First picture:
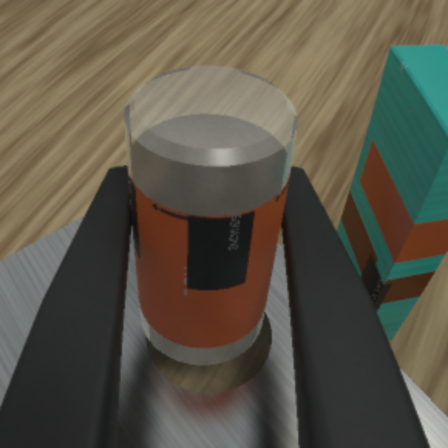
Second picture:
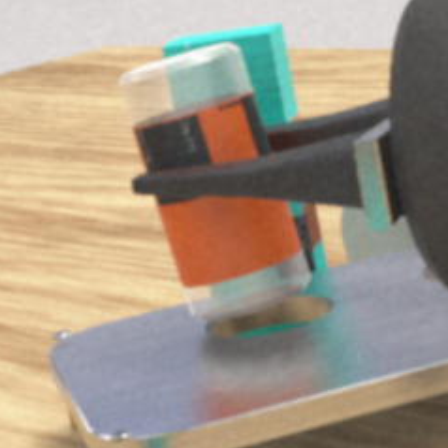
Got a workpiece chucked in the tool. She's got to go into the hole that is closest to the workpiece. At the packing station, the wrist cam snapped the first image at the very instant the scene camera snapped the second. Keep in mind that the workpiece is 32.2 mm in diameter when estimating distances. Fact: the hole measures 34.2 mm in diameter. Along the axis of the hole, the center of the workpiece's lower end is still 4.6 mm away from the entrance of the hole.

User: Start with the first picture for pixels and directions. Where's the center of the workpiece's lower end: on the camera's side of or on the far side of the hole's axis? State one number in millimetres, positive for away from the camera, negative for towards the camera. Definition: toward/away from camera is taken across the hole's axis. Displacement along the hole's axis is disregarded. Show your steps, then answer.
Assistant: The first picture: leading end at (201,317), hole at (209,334)
The second picture: leading end at (253,302), hole at (269,316)
Let g be the gap along the axis, d the offset away from the first picture's camera, and s the offset to the right in the first picture
s ≈ -2.1 mm
In the first picture it looks 4.5 mm out along the axis: 0.44 g + 0.9 d + 0.01 s = 4.5
In the second picture it looks 4.3 mm out along the axis: 0.97 g + 0.12 d + 0.23 s = 4.3
Solving: g = 4.6 mm, d = 2.8 mm
Answer: 2.8
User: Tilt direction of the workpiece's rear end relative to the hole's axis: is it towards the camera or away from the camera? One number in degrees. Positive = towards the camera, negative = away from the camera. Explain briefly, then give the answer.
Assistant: Leading end at (201,317)
50 mm back along its center line: (208,171)
If it were straight, that would be at (201,195)
The difference has a component of 25.8 px away from the camera
At about 3.82 px/mm, that's 25.8 / 3.82 = 6.8 mm
Its rear end leans asin(6.8 / 50) = 8° that way, so its leading end points towards the camera
Answer: -8
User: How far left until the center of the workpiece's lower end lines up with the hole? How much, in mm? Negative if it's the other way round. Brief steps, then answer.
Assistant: Leading end at (201,317), hole at (209,334)
Gap along the axis ≈ 4.6 mm
Pushed straight in, it lands at (201,324)
Its miss has a component of 7.8 px left
Scale that way ≈ 3.68 px/mm
Offset = 7.8 / 3.68 = 2.1 mm
Answer: -2.1
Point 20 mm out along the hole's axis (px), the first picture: (210,298)
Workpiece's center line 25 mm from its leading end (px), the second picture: (224,211)
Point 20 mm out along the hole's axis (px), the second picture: (255,243)
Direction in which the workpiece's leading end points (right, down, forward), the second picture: [0.28, 0.95, 0.14]
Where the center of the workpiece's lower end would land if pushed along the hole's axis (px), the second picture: (256,319)
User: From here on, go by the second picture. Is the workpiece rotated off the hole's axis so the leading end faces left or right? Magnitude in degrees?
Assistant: 6° right
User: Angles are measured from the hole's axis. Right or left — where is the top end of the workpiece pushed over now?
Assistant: It is pushed over to the left.
